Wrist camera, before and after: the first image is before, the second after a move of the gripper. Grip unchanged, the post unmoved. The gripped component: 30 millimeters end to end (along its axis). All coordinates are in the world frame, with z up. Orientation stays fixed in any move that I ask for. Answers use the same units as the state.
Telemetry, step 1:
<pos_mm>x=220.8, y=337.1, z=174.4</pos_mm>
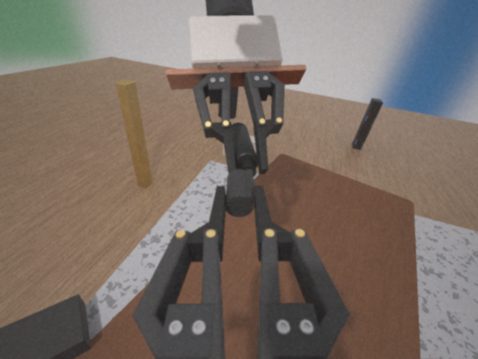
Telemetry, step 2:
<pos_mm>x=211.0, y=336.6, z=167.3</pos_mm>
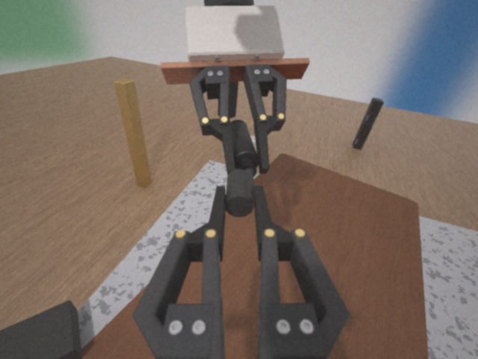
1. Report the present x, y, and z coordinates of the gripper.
x=211.0, y=336.6, z=167.3
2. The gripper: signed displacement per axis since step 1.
x=-9.8, y=-0.5, z=-7.1
